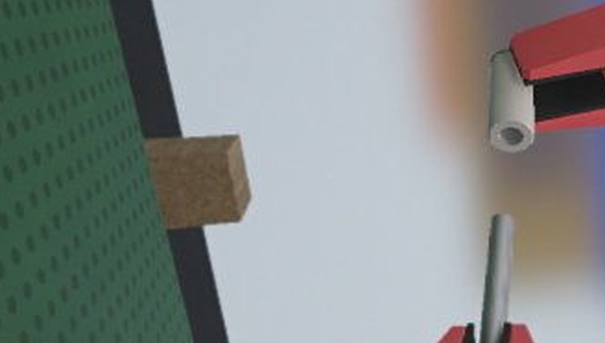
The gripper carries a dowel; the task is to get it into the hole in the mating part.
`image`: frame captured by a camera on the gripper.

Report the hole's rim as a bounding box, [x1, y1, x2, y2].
[498, 127, 523, 145]
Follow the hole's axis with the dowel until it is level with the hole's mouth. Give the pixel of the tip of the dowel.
(504, 141)
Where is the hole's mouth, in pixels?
(510, 136)
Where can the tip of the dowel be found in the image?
(503, 218)
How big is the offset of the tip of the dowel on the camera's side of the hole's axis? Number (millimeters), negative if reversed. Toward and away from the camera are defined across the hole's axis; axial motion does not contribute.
-2.0
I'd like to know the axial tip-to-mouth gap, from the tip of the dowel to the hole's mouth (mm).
28.8
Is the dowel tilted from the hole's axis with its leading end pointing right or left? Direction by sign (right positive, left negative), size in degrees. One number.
+3
